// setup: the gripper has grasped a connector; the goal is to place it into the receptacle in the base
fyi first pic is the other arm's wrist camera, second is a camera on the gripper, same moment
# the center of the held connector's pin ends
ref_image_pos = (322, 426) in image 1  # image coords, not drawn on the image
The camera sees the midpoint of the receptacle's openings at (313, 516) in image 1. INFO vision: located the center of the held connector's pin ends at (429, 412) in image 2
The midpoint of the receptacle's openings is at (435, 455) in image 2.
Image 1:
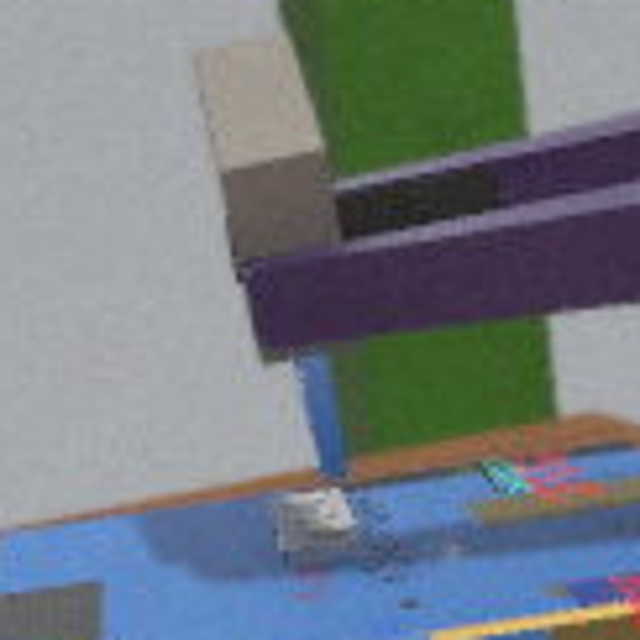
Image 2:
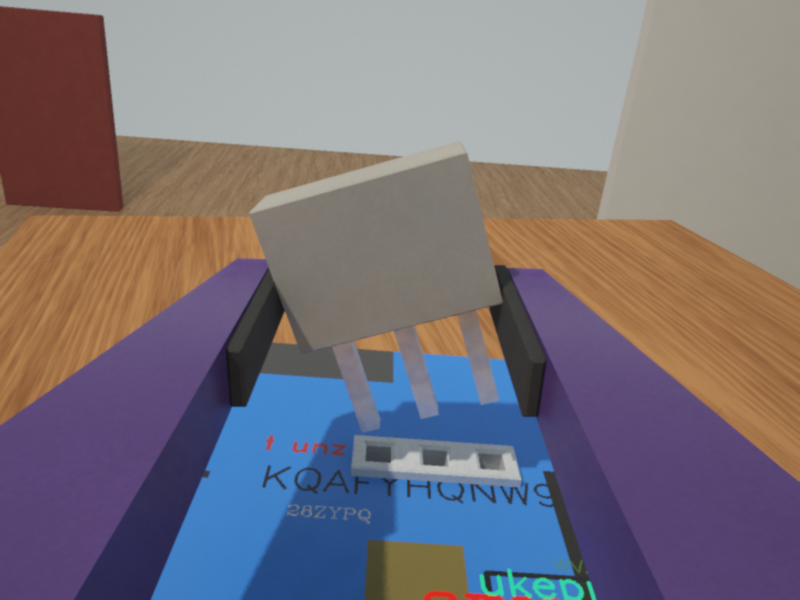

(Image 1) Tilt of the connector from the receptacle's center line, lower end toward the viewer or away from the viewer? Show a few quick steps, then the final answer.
If it were straight, the connector would be seen about 80° from end-on
It's seen about 59° from end-on
Its top leans 80 - 59 = 21° toward the viewer, so its lower end points away from the viewer
Answer: Away
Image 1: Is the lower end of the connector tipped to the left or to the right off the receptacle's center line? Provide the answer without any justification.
Right
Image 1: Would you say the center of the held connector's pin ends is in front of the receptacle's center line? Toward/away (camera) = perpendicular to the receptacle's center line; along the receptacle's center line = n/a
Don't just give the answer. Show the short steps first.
Image 1: lower end at (322, 426), receptacle at (313, 516)
Image 2: lower end at (429, 412), receptacle at (435, 455)
Let g be the gap along the axis, d the offset away from image 1's camera, and s the offset to the right in image 1
s ≈ 3.0 mm
In image 1 it looks 12.0 mm out along the axis: 0.98 g + 0.21 d = 12.0
In image 2 it looks -2.4 mm across the axis (right is positive): 1.0 d + 0.09 s = -2.4
Solving: g = 12.8 mm, d = -2.7 mm
Answer: Yes
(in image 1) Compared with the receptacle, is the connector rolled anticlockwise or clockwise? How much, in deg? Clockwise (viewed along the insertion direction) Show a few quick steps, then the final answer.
Across its lower end, its midline runs from (310, 429) to (335, 423)
Matched to the receptacle, that would run from (310, 429) to (335, 423)
So it's rolled about 0°
Answer: 0°
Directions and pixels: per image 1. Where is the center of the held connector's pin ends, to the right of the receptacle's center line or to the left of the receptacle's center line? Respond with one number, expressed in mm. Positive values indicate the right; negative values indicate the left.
3.0
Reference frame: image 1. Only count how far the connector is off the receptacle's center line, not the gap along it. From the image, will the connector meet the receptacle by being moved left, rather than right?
Yes
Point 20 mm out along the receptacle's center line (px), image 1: (293, 375)
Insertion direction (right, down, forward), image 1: [0.13, 0.93, 0.35]
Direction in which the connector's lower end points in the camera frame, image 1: [0.16, 0.74, 0.66]
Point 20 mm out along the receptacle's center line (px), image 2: (446, 374)
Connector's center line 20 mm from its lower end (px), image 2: (402, 322)
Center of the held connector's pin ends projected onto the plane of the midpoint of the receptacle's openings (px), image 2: (422, 463)
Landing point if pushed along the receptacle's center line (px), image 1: (335, 517)
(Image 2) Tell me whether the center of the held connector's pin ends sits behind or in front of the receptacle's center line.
In front
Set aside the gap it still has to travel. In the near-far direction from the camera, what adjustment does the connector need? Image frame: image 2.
Move it farther from the camera.
